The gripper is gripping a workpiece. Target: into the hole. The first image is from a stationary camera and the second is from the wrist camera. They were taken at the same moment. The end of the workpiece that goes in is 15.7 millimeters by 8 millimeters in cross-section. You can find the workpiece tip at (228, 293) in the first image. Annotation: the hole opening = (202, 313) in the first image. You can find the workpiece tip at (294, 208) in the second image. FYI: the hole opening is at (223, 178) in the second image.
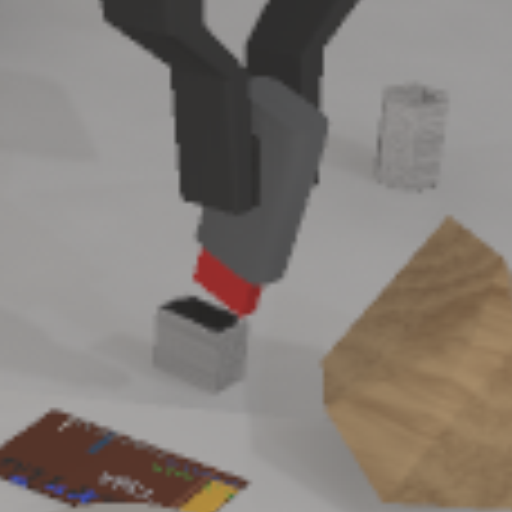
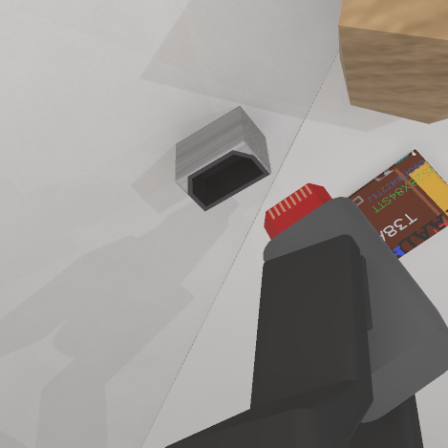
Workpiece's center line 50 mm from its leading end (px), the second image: (399, 373)

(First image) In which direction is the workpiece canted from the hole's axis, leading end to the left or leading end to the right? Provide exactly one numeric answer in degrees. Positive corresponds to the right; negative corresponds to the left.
-9

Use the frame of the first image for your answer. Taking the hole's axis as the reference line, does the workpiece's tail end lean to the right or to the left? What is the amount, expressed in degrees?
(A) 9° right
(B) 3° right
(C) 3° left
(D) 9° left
A

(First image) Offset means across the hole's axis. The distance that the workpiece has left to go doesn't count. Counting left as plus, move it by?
5.5 mm

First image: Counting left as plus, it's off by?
-5.5 mm
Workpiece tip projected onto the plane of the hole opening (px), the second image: (288, 174)
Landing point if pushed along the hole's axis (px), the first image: (224, 343)
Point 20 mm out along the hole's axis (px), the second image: (228, 236)

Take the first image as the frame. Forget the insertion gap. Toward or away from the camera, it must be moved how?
Away from the camera

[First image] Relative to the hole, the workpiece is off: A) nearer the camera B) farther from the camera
A

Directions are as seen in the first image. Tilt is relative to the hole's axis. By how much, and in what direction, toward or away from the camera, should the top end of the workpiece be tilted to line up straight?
10° away from the camera

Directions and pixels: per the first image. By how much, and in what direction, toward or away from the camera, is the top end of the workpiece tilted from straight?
10° toward the camera
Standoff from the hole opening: 12.6 mm

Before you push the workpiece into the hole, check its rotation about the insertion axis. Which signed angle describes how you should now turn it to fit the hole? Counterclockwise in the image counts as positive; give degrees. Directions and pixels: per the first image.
+5°

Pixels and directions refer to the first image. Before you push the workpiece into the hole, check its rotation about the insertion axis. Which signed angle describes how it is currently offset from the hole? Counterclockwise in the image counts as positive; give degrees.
-5°
